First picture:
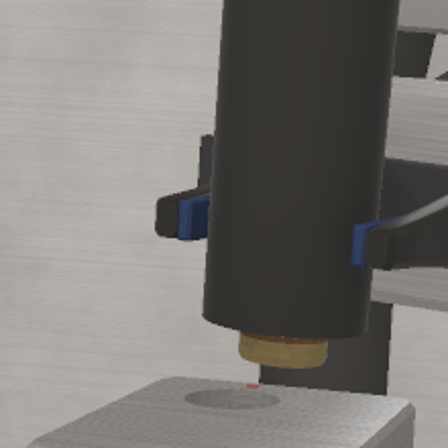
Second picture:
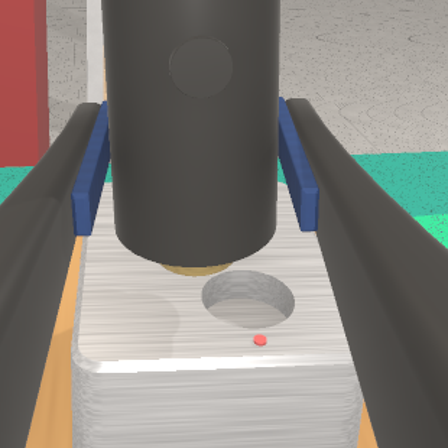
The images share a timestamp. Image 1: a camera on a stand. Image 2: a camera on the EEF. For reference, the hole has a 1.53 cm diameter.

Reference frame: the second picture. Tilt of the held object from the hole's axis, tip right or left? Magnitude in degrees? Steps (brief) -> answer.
Tip at [196, 252]
30 mm back along its center line: [192, 75]
If it were straight, that would be at [204, 75]
The difference has a component of 11.5 px left
At about 6.73 px/mm, that's 11.5 / 6.73 = 1.7 mm
Its back end leans asin(1.7 / 30) = 3° that way, so its tip points right
Answer: 3° right
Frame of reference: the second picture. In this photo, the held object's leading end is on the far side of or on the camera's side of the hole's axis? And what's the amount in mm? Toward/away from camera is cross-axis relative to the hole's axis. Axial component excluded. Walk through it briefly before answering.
The second picture: tip at [196, 252], hole at [247, 297]
The first picture: tip at [282, 358], hole at [232, 398]
Let g be the gap along the axis, d the offset away from the second picture's camera, and s the offset to the right in the second picture
s ≈ -8.8 mm
In the second picture it looks 6.0 mm out along the axis: 0.81 g + 0.58 d + 0.03 s = 6.0
In the first picture it looks 6.5 mm out along the axis: 0.98 g - 0.18 d + 0.1 s = 6.5
Solving: g = 7.6 mm, d = 0.2 mm
Answer: 0.2 mm to the far side
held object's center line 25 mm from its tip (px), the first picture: [295, 196]
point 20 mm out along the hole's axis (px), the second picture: [255, 186]
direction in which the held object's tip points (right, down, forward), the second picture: [0.02, 0.96, 0.29]
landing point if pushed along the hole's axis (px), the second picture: [194, 292]
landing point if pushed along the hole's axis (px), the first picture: [280, 406]
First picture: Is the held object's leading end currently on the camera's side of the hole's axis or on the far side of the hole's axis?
camera's side
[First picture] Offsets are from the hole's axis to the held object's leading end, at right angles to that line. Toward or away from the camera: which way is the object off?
Toward the camera
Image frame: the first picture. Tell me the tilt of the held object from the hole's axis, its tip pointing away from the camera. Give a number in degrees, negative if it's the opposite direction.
1
